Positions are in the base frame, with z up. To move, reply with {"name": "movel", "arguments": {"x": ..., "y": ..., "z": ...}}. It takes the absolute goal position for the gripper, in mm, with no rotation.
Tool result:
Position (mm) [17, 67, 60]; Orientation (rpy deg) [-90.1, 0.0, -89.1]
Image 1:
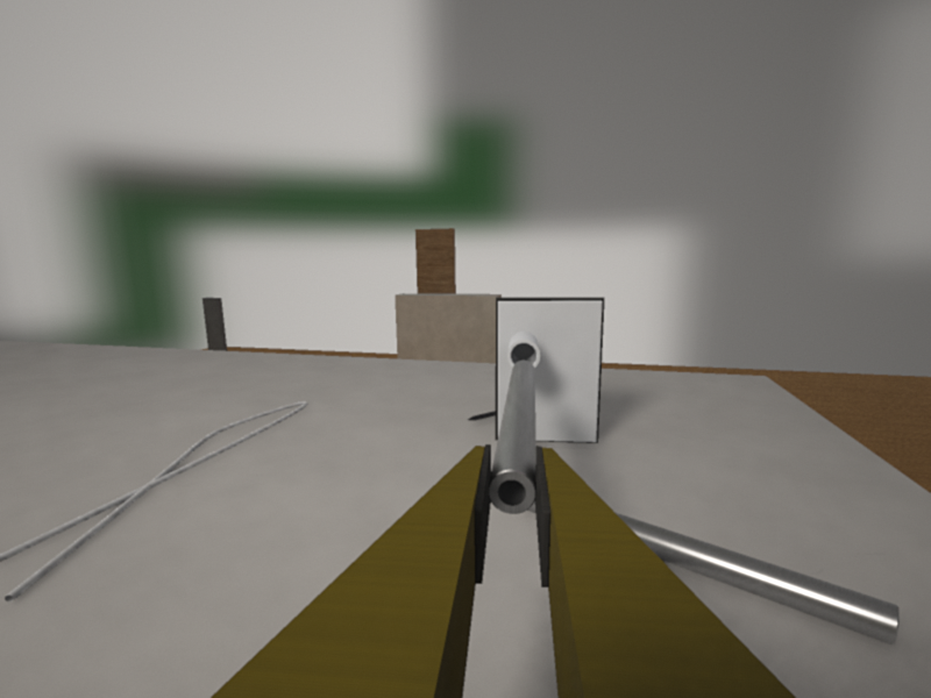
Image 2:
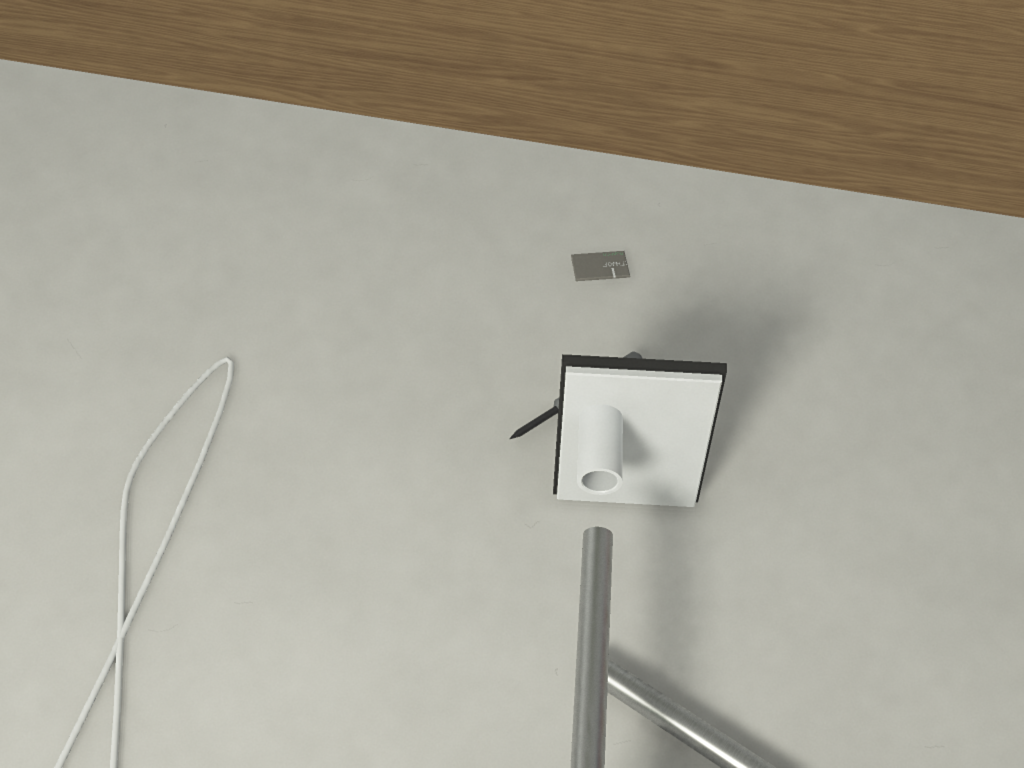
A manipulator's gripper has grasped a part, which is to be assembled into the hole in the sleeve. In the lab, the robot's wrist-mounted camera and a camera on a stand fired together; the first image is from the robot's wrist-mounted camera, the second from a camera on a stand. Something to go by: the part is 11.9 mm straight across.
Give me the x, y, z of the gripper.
[17, 67, 60]
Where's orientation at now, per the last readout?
[-90.1, 0.0, -89.1]
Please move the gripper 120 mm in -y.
{"name": "movel", "arguments": {"x": 17, "y": -53, "z": 60}}
